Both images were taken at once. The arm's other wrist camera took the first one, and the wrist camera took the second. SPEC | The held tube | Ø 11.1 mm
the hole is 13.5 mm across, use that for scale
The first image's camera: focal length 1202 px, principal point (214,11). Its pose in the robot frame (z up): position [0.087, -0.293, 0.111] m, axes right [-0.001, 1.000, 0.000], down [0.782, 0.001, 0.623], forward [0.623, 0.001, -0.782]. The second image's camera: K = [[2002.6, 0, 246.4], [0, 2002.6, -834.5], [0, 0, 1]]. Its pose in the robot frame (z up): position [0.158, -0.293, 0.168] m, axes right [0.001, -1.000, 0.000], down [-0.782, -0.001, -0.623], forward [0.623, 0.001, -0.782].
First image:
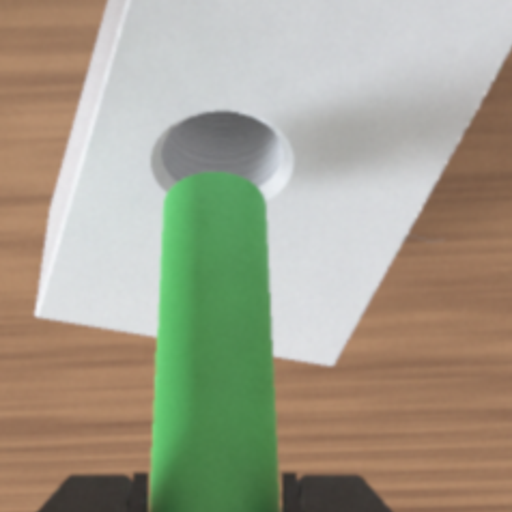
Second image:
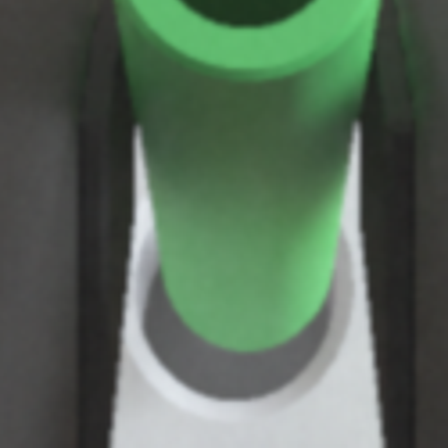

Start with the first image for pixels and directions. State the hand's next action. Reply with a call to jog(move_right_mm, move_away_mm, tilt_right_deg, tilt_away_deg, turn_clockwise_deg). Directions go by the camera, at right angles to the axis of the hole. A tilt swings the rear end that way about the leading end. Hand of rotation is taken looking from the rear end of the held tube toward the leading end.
jog(0.8, -0.7, 0, 0, 0)
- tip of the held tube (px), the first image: (214,207)
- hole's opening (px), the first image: (222,162)
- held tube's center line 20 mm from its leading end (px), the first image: (214,368)
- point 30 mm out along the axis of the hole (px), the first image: (223,401)
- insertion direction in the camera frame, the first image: [0.00, -0.62, 0.78]
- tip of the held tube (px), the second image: (247,251)
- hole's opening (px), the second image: (234,281)
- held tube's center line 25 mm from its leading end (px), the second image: (246,159)
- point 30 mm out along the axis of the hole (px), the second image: (232,178)
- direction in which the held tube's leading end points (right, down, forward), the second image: [0.00, 0.62, 0.78]
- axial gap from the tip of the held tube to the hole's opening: 6.0 mm
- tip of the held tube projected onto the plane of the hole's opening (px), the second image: (247,269)
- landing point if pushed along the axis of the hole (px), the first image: (214,167)
